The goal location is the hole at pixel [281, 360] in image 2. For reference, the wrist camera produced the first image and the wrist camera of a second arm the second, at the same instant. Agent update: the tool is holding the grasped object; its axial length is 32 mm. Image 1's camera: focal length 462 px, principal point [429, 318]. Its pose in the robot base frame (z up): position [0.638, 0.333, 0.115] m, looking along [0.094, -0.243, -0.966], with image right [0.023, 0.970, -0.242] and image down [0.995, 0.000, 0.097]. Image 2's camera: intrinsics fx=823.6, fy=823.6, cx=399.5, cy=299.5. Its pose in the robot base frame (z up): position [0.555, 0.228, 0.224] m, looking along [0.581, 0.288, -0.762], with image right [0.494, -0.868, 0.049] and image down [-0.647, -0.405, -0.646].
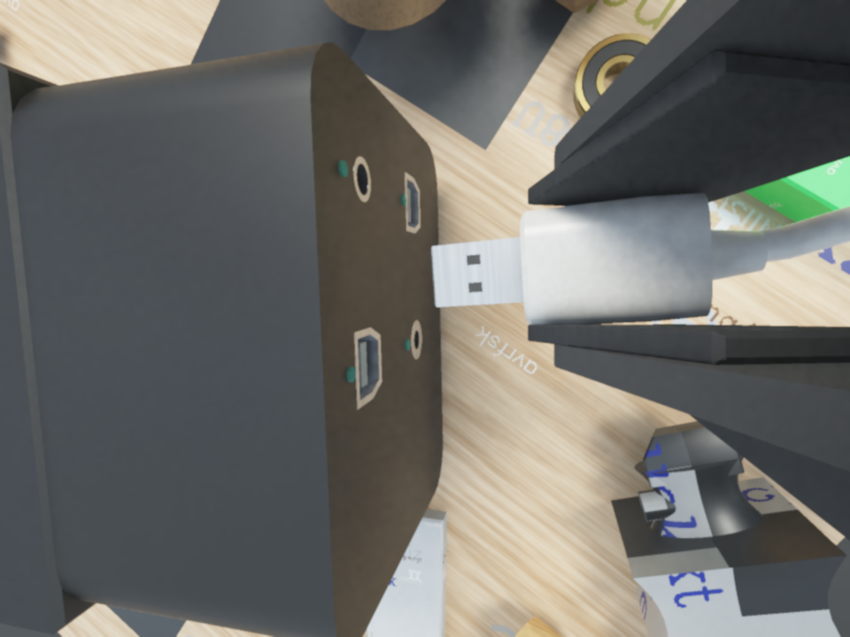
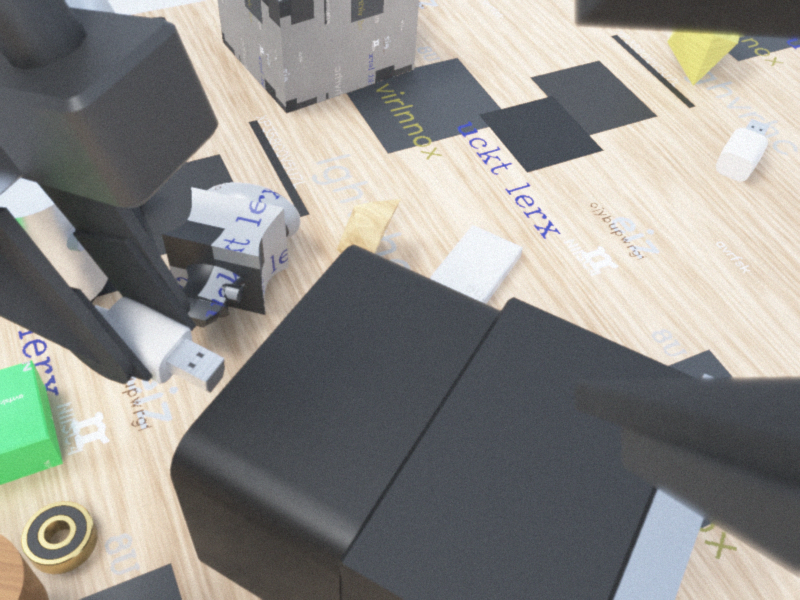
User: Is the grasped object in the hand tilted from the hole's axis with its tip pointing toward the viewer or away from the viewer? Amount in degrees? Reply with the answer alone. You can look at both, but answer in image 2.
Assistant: 6.2° away

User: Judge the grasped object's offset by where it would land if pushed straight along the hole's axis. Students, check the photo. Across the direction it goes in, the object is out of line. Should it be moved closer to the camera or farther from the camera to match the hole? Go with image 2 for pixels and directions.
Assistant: Farther

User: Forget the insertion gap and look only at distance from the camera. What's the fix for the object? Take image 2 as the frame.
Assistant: Move it away from the camera.

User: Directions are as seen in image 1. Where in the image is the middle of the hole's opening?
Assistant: [369, 364]

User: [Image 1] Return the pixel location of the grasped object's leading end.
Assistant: [440, 276]

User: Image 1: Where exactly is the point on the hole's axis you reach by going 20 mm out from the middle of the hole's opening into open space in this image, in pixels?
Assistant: [507, 368]

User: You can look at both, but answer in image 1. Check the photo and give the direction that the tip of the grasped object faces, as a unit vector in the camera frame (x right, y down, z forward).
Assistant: [-0.94, 0.05, 0.34]

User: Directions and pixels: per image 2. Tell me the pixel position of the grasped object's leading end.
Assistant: [216, 378]

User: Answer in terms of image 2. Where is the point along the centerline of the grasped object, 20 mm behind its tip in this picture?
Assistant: [149, 343]

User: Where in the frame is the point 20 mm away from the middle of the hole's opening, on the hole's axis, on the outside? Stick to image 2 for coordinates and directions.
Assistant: [218, 328]

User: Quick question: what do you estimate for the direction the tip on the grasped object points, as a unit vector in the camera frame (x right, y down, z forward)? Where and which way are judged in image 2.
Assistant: [0.89, 0.43, -0.18]

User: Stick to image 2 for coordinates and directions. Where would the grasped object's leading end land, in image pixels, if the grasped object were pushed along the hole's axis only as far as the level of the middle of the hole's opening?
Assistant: [252, 397]

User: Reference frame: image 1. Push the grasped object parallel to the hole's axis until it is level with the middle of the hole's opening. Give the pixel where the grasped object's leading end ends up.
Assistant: [367, 278]

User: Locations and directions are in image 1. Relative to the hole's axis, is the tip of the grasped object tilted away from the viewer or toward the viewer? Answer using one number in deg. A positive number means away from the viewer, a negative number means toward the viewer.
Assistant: 5.6

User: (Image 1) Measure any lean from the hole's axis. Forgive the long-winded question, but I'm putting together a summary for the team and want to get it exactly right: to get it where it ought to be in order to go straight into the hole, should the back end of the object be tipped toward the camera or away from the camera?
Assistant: Away
